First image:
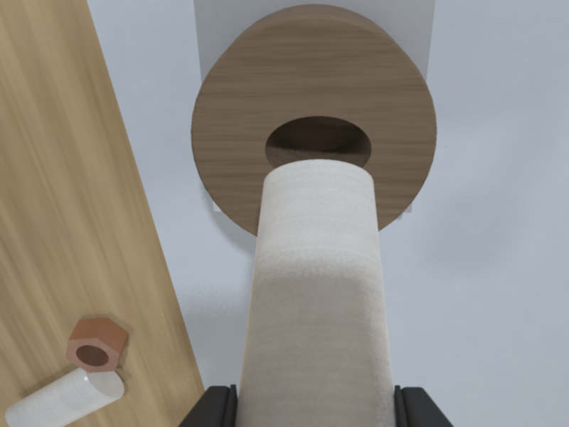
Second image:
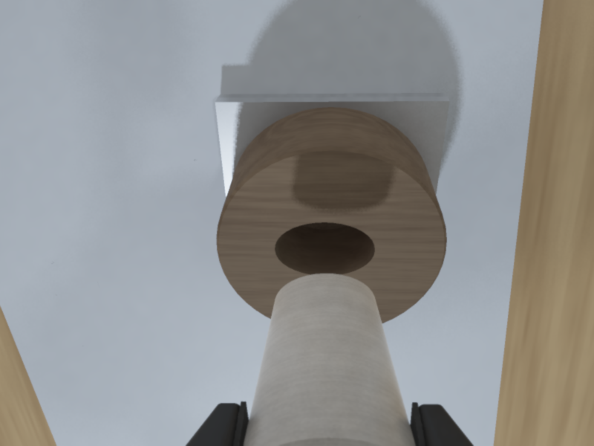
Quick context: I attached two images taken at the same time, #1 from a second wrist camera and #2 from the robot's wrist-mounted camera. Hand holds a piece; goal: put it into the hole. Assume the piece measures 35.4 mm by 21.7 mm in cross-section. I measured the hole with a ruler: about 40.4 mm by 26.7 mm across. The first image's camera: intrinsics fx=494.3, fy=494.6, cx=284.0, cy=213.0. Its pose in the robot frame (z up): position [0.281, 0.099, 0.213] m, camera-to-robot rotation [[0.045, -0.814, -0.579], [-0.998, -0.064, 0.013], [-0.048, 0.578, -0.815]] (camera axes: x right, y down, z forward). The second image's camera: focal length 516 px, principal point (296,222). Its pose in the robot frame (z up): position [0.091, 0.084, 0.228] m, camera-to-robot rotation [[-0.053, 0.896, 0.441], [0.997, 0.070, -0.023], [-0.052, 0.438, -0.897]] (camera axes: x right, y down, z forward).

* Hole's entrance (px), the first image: (317,150)
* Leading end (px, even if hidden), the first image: (318,182)
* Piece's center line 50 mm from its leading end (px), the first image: (316,317)
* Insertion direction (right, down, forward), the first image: [0.05, -0.47, 0.88]
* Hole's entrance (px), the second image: (324,250)
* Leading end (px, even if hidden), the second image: (324,301)
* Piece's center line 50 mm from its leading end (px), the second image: (326,375)
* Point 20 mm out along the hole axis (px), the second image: (324,282)
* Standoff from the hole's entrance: 30 mm
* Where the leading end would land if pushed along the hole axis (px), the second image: (325,250)
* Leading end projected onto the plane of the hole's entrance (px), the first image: (317,149)

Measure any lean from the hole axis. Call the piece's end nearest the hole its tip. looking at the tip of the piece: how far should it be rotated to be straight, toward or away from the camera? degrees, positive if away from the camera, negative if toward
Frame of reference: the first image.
+19°

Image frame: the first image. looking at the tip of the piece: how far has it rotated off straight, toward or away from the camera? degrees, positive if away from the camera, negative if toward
-19°

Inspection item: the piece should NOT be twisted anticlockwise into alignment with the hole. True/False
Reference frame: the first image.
True

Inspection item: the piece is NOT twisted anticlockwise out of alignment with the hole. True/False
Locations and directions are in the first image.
False

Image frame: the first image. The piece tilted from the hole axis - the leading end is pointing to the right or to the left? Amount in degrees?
Right, 1 degree

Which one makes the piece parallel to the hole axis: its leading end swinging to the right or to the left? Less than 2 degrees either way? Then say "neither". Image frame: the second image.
neither
